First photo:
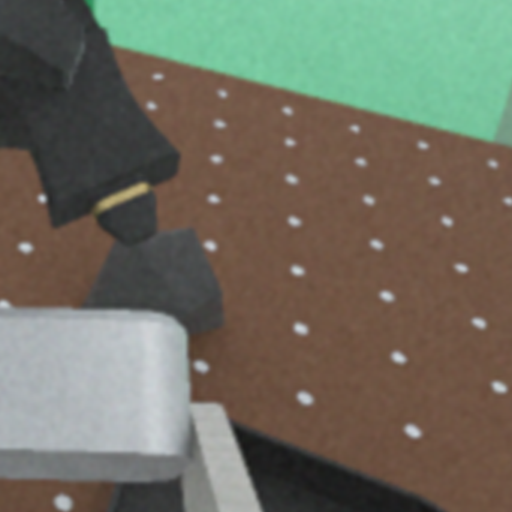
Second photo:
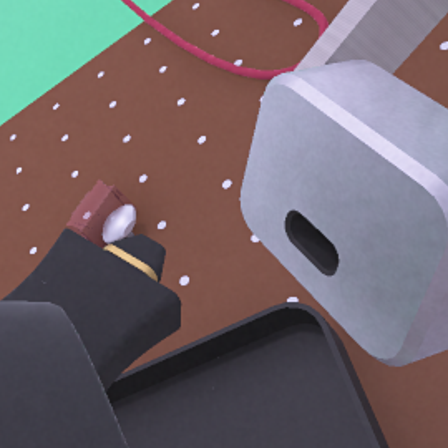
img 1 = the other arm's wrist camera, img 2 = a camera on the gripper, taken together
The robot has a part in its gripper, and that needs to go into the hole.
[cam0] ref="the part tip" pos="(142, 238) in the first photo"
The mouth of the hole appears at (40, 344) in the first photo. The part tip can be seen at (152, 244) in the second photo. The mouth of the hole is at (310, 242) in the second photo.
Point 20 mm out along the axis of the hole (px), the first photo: (42, 206)
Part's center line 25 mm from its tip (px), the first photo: (77, 115)
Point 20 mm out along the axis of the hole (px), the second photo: (202, 273)
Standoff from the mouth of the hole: 18.1 mm
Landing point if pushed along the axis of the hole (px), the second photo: (238, 221)
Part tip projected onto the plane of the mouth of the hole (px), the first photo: (147, 359)
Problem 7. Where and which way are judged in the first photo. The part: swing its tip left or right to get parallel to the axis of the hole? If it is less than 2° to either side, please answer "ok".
Left
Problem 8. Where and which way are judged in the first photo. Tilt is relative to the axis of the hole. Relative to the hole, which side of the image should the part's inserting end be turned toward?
Left
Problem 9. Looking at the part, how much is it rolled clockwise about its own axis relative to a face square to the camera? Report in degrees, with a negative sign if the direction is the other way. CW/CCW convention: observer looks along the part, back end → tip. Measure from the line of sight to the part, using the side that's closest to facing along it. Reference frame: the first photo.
-15
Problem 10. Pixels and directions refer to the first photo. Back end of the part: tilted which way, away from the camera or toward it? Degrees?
Away from the camera, 8°
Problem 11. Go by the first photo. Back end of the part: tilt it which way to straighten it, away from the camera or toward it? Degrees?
Toward the camera, 8°
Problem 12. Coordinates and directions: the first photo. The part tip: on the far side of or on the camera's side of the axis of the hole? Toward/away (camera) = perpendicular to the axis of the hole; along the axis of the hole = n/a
Far side
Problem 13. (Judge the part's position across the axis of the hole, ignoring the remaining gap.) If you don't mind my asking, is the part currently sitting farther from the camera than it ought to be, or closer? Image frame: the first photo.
farther
